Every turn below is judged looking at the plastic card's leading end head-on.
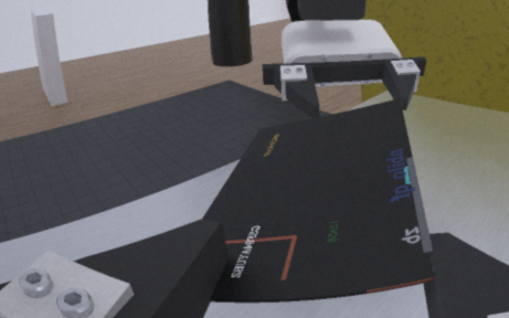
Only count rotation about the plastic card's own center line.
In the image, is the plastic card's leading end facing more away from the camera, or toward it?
away
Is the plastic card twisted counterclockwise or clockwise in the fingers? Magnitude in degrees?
15° clockwise
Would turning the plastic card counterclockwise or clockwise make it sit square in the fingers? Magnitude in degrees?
15° counterclockwise
